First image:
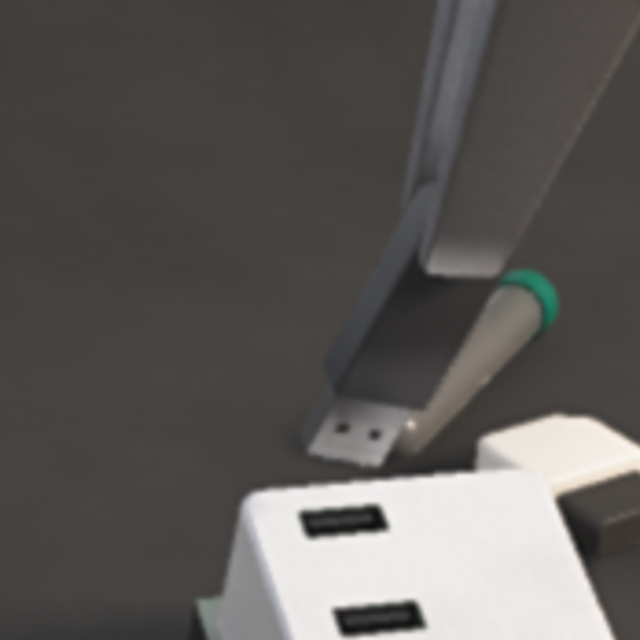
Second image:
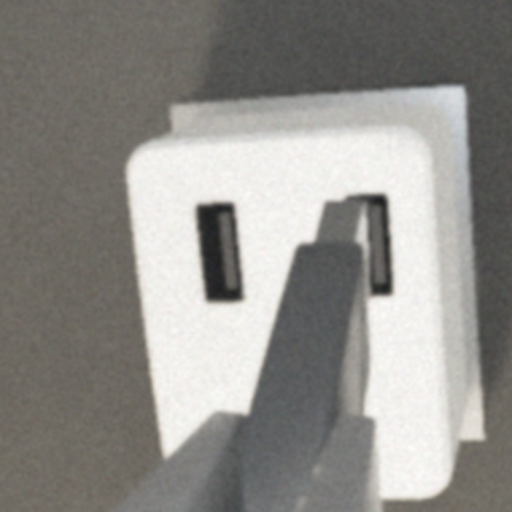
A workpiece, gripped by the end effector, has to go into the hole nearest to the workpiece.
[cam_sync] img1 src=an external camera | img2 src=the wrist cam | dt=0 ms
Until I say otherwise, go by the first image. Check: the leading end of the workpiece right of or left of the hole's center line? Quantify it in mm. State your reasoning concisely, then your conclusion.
Tip at (339, 450), hole at (343, 521)
Gap along the axis ≈ 14.9 mm
Pushed straight in, it lands at (322, 522)
Its miss has a component of 20.5 px left
Scale that way ≈ 6.84 px/mm
Offset = 20.5 / 6.84 = 3.0 mm
Answer: left, 3.0 mm
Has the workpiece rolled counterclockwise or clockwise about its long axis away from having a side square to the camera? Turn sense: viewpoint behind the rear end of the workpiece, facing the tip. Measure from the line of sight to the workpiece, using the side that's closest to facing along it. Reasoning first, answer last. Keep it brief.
Across its tip, its midline runs from (302, 442) to (375, 457)
Square to the camera, that would run from (302, 428) to (375, 471)
So it's rolled about 32° counterclockwise
Answer: counterclockwise
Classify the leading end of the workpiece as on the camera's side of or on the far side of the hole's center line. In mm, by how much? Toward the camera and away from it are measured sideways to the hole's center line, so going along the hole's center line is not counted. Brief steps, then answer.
The first image: tip at (339, 450), hole at (343, 521)
The second image: tip at (347, 247), hole at (369, 246)
Let g be the gap along the axis, d the offset away from the first image's camera, and s the offset to the right in the first image
s ≈ -3.0 mm
In the first image it looks 9.7 mm out along the axis: 0.7 g + 0.71 d = 9.7
In the second image it looks -1.8 mm across the axis (right is positive): 0.97 d + 0.25 s = -1.8
Solving: g = 15.0 mm, d = -1.1 mm
Answer: camera's side, 1.1 mm
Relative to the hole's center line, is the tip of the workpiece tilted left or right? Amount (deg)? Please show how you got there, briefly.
Tip at (339, 450)
30 mm back along its center line: (427, 293)
If it were straight, that would be at (373, 297)
The difference has a component of 51.4 px right
At about 7.18 px/mm, that's 51.4 / 7.18 = 7.2 mm
Its rear end leans asin(7.2 / 30) = 14° that way, so its tip points left
Answer: left, 14°
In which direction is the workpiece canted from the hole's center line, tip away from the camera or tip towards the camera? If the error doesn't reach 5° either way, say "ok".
towards
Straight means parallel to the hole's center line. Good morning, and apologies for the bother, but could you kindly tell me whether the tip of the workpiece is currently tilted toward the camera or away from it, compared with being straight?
Toward
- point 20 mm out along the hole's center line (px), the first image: (366, 424)
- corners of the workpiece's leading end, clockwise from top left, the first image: (298, 432), (371, 446), (379, 467), (305, 453)
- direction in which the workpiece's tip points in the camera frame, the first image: [-0.40, 0.79, 0.46]
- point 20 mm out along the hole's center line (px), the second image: (338, 288)
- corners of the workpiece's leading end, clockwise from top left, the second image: (323, 198), (364, 198), (370, 295), (330, 295)
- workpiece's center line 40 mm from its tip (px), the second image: (296, 487)
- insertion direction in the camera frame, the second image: [0.03, -0.32, 0.95]
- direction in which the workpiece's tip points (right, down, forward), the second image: [-0.03, -0.57, 0.82]
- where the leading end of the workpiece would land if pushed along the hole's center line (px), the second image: (369, 220)
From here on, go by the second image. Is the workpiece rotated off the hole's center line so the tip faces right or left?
left
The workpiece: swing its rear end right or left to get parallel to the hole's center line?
left
